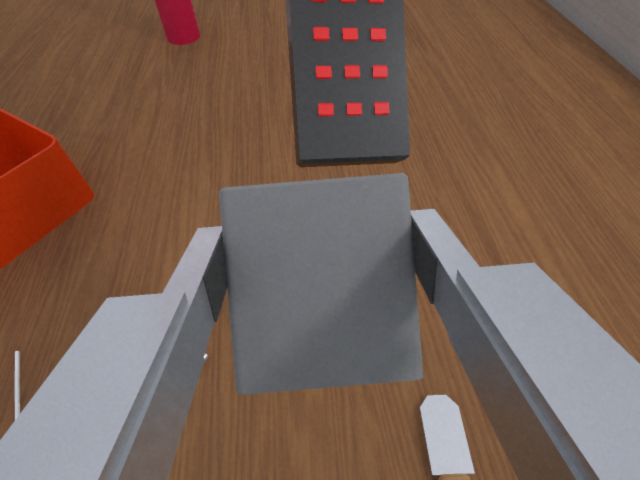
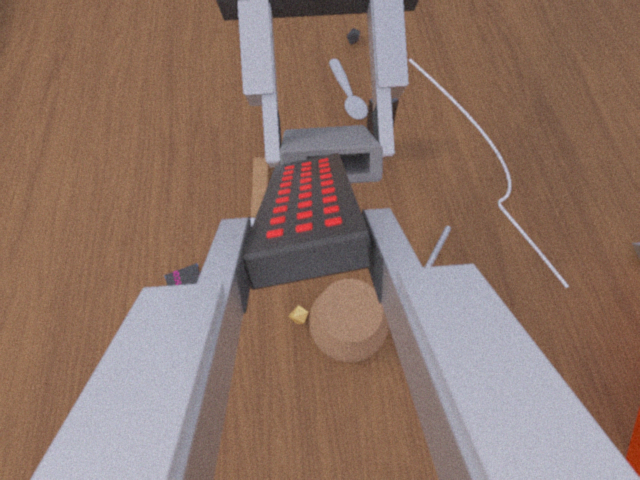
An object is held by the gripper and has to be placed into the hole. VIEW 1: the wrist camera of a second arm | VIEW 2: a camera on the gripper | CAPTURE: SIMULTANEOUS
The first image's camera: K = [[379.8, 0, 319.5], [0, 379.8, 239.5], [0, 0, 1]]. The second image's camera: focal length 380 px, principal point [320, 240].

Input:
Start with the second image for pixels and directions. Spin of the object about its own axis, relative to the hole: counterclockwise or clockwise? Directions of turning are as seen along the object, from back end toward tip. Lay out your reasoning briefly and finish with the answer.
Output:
Across its tip, its midline runs from [280, 174] to [338, 162]
Matched to the hole, that would run from [279, 170] to [338, 167]
So it's rolled about 9° counterclockwise
=> counterclockwise
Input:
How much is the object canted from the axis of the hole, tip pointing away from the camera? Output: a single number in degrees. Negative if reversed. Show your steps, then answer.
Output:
If it were straight, the object would be seen about 16° from end-on
It's seen about 13° from end-on
Its back end leans 16 - 13 = 3° toward the camera, so its tip points away from the camera
=> 3
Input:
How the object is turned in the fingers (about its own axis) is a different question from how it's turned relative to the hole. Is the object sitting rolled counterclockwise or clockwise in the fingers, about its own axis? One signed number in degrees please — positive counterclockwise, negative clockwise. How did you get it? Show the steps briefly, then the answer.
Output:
Across its tip, its midline runs from [280, 174] to [338, 162]
Square in the fingers, that would run from [279, 170] to [338, 167]
So it's rolled about 9° counterclockwise
=> 9
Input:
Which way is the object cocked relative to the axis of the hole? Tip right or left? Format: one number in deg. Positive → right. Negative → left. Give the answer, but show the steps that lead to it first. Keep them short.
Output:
Tip at [309, 168]
50 mm back along its center line: [308, 191]
If it were straight, that would be at [311, 197]
The difference has a component of 1.0 px left
At about 2.08 px/mm, that's 1.0 / 2.08 = 0.5 mm
Its back end leans asin(0.5 / 50) = 1° that way, so its tip points right
=> 1
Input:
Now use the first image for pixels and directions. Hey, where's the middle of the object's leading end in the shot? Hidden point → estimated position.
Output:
[352, 163]
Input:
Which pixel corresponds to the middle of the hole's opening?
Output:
[301, 184]
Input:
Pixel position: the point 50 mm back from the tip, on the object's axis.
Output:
[343, 15]
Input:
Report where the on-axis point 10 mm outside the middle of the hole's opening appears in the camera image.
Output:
[299, 156]
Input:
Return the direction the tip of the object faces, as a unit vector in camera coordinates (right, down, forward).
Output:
[0.06, 1.00, 0.08]
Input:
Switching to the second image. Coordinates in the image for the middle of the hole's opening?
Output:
[338, 164]
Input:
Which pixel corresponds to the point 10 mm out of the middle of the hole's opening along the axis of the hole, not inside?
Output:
[340, 169]
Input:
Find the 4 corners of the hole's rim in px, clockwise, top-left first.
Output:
[306, 156], [370, 152], [369, 173], [307, 176]
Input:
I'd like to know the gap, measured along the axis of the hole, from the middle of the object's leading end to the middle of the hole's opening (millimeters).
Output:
6.0 mm
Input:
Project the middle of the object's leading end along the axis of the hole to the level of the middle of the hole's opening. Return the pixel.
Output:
[308, 166]
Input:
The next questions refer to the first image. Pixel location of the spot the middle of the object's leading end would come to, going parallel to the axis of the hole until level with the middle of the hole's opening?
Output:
[353, 180]
